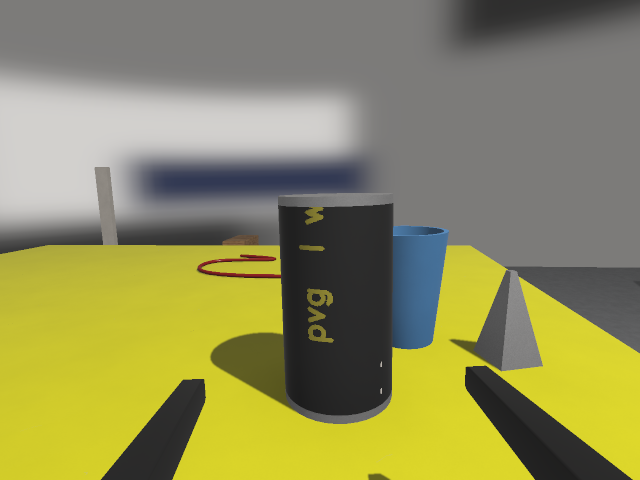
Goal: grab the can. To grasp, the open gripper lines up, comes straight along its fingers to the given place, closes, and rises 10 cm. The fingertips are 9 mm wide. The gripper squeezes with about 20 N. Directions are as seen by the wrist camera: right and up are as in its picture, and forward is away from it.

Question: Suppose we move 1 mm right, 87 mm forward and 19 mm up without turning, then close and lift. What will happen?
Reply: It's held firmly, and lifts cleanly.

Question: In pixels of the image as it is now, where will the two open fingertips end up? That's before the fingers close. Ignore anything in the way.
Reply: (255, 293) and (408, 288)

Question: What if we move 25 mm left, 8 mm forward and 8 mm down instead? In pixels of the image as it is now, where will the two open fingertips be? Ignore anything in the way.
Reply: (141, 401) and (388, 389)

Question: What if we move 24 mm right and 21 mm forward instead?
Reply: (284, 366) and (504, 356)

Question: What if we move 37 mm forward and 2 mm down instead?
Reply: (231, 357) and (431, 348)

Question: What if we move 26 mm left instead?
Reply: (128, 388) and (391, 376)
